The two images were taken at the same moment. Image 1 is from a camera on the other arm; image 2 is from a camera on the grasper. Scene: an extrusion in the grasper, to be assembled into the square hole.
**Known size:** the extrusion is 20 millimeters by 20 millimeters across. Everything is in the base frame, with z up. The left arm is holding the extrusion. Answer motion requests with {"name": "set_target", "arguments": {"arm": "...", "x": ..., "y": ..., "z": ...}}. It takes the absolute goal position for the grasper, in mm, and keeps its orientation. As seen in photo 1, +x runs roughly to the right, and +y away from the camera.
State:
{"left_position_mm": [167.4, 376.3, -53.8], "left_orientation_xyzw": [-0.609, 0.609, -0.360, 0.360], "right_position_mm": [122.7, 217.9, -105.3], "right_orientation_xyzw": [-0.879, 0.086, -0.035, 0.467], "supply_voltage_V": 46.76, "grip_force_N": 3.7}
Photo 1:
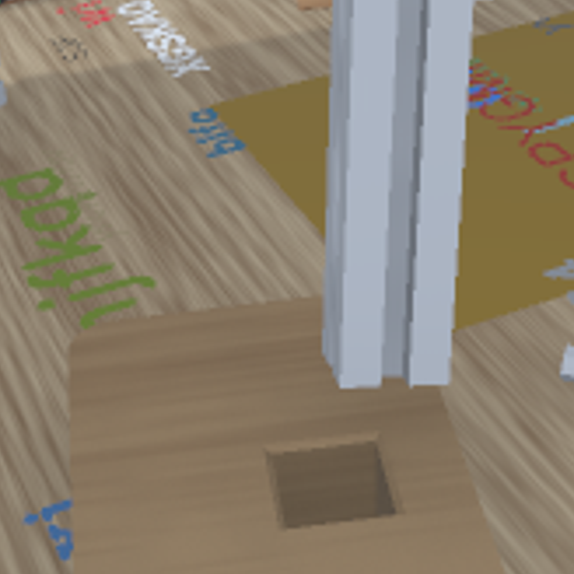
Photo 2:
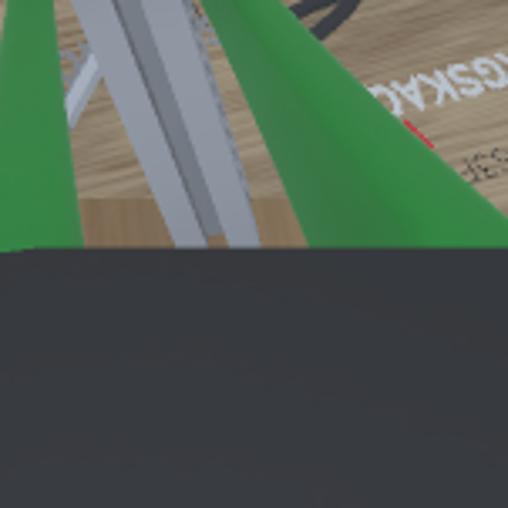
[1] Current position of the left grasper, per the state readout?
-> [167.4, 376.3, -53.8]

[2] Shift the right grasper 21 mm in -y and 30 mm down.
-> {"name": "set_target", "arguments": {"arm": "right", "x": 122.7, "y": 196.9, "z": -135.3}}
